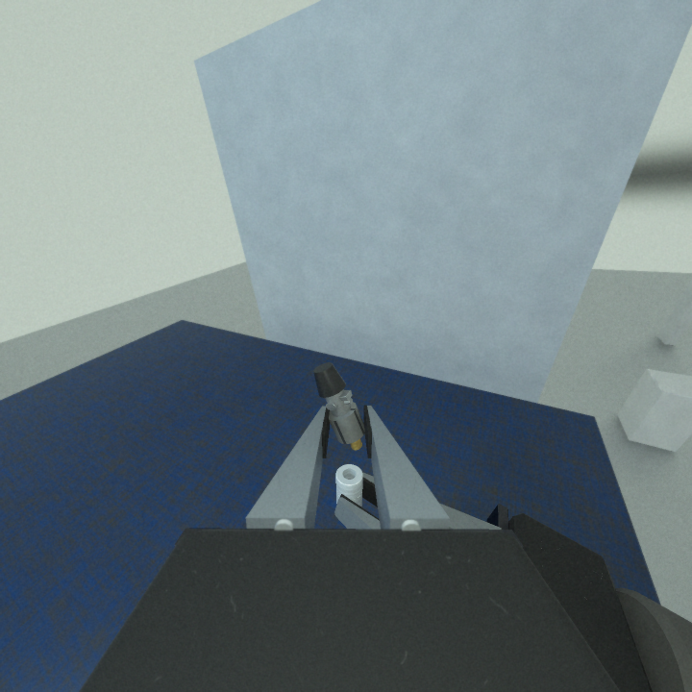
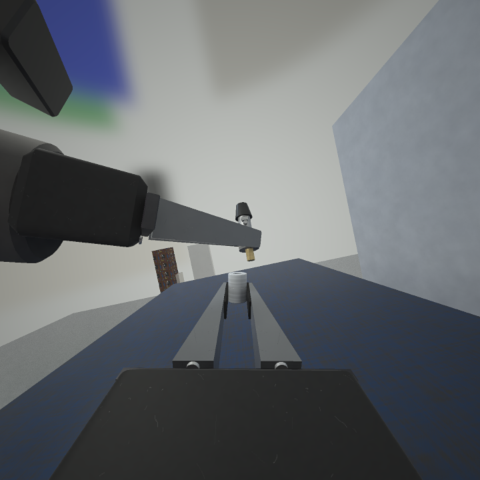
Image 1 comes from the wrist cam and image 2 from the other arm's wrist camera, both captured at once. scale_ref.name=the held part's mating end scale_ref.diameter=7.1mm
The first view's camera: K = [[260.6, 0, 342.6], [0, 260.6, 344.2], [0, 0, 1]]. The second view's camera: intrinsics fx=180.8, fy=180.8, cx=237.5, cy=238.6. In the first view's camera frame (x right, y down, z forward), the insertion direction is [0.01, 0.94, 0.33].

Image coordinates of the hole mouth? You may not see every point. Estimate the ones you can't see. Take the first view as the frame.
(349, 473)
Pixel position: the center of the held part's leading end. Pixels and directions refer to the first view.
(357, 446)
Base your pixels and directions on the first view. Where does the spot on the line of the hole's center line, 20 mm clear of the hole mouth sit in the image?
(349, 446)
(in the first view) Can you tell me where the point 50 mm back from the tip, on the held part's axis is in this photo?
(327, 377)
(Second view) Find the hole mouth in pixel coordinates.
(237, 273)
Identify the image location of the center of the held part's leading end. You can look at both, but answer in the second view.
(251, 260)
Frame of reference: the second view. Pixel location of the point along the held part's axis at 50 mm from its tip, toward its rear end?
(242, 211)
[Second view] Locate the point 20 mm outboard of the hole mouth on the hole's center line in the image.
(237, 250)
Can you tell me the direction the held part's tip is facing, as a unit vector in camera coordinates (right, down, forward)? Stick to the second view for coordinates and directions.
[0.14, 0.93, -0.35]
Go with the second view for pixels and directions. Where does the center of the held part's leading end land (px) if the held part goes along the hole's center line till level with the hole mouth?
(251, 273)
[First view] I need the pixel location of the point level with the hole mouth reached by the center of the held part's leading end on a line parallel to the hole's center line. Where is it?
(357, 460)
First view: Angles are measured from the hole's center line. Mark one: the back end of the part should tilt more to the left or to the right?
right
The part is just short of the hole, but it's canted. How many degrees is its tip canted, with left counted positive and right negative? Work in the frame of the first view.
-20°
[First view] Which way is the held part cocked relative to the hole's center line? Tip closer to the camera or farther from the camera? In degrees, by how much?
closer, 1°
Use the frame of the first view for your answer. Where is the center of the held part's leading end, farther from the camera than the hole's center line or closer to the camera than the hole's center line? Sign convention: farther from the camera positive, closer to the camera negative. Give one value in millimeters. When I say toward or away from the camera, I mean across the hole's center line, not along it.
10.9
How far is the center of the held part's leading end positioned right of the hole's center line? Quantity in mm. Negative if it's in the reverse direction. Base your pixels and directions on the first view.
4.7
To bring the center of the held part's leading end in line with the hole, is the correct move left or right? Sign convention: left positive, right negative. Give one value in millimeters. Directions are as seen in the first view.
4.7
